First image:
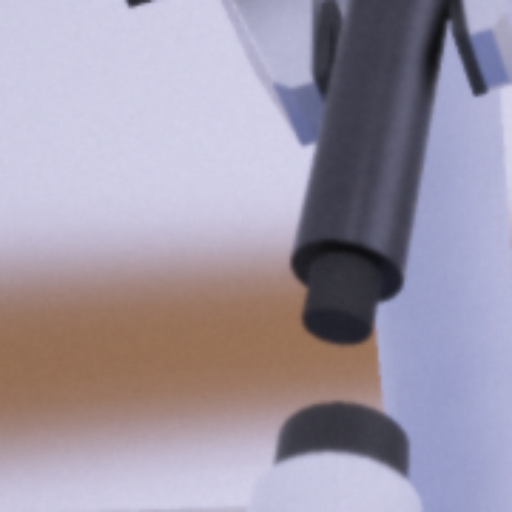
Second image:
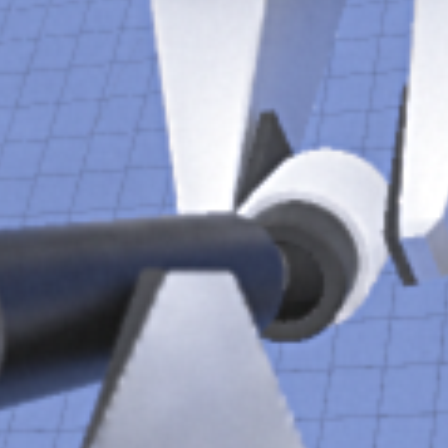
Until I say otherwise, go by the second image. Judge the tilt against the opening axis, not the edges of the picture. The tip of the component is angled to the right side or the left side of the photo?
It is angled to the right side.
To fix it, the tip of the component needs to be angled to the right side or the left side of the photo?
It needs to be angled to the left side.
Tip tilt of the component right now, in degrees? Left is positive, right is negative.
-10°
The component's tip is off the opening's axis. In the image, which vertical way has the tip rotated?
Down
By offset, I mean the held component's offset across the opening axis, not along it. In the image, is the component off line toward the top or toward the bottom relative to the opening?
Toward the top
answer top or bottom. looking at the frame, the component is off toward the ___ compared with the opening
top
